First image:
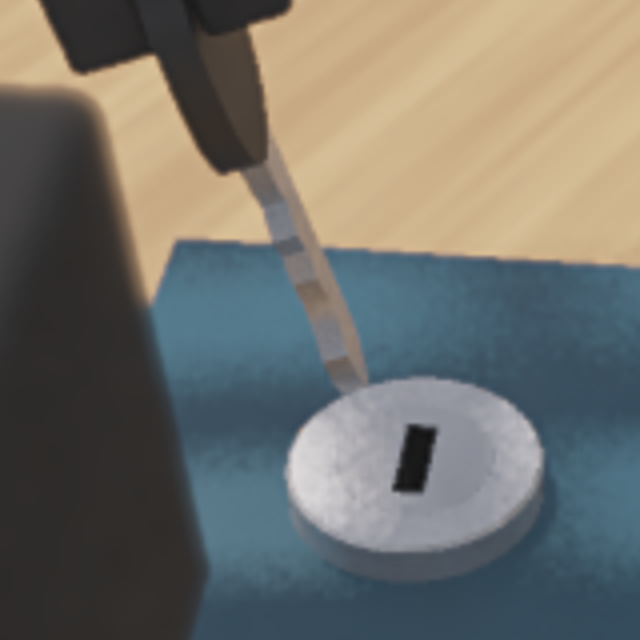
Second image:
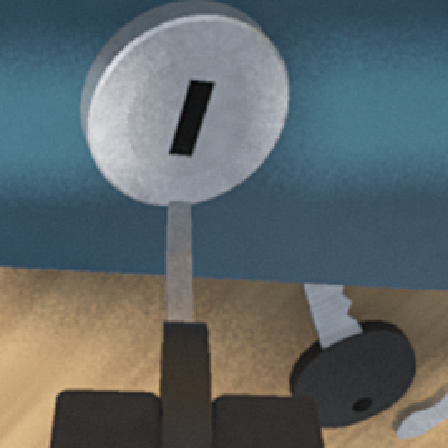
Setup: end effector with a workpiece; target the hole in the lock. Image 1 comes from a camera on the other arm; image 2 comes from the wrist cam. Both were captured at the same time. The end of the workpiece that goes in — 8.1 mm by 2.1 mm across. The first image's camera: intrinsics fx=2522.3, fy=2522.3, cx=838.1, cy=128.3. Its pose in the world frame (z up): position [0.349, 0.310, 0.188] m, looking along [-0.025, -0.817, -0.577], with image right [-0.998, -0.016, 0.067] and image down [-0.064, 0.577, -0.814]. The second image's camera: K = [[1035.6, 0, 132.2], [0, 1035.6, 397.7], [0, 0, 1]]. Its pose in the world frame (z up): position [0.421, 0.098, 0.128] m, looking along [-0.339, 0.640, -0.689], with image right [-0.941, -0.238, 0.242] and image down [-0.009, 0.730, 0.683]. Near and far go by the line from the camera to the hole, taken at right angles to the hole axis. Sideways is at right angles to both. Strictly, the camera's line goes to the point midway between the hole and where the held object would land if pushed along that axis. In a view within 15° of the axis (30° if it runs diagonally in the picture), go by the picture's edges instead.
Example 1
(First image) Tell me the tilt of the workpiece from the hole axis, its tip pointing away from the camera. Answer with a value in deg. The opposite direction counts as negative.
-3

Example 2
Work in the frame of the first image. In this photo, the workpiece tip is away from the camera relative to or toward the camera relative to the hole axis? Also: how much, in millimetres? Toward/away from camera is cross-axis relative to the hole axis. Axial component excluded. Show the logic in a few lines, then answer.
The first image: tip at (355,381), hole at (415,459)
The second image: tip at (177,221), hole at (191,118)
Let g be the gap along the axis, d the offset away from the first image's camera, and s the offset to the right in the first image
s ≈ -4.8 mm
In the first image it looks 6.7 mm out along the axis: 0.73 g + 0.68 d + 0.01 s = 6.7
In the second image it looks 7.8 mm out along the axis: 0.56 g - 0.71 d + 0.43 s = 7.8
Solving: g = 12.8 mm, d = -3.8 mm
Answer: Toward, 3.8 mm

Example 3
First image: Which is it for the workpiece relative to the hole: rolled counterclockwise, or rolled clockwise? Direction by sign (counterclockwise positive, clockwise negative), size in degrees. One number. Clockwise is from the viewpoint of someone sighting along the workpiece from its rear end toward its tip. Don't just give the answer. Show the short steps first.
Across its tip, its midline runs from (343,385) to (367,378)
Matched to the hole, that would run from (343,383) to (367,380)
So it's rolled about 13° counterclockwise
Answer: +13

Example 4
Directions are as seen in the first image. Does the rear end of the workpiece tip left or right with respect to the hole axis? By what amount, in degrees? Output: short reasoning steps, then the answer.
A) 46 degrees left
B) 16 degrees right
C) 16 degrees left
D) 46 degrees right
Tip at (355,381)
30 mm back along its center line: (230,93)
If it were straight, that would be at (338,87)
The difference has a component of 109.2 px left
At about 13.26 px/mm, that's 109.2 / 13.26 = 8.2 mm
Its rear end leans asin(8.2 / 30) = 16° that way, so its tip points right
Answer: C

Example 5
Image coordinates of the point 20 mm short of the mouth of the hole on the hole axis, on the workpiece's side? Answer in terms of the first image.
(408,282)

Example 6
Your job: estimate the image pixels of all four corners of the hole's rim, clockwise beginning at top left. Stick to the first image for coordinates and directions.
(407,424), (439,426), (424,494), (391,492)

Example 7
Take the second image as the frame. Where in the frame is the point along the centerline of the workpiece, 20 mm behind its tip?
(178,345)

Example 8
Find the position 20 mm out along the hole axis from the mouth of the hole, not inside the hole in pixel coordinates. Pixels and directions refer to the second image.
(251,225)

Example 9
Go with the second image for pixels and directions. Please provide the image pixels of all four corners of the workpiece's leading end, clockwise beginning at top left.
(167,210), (189,211), (187,232), (166,231)

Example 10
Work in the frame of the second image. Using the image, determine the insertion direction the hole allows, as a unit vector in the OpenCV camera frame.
[-0.24, -0.68, 0.69]

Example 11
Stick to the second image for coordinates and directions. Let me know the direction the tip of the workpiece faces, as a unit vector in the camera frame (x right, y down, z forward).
[0.03, -0.65, 0.76]

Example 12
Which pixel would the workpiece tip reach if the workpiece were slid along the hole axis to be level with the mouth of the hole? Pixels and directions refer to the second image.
(145,154)

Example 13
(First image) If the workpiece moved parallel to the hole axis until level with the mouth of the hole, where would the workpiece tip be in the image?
(361,493)

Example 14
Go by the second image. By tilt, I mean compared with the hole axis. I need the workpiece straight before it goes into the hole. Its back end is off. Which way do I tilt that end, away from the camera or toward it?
Away from the camera.

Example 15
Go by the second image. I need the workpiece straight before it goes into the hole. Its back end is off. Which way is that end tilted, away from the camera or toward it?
Toward the camera.

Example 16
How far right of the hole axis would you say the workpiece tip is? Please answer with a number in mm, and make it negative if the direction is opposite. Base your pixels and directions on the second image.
-6.0

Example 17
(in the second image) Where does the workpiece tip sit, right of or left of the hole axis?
Left
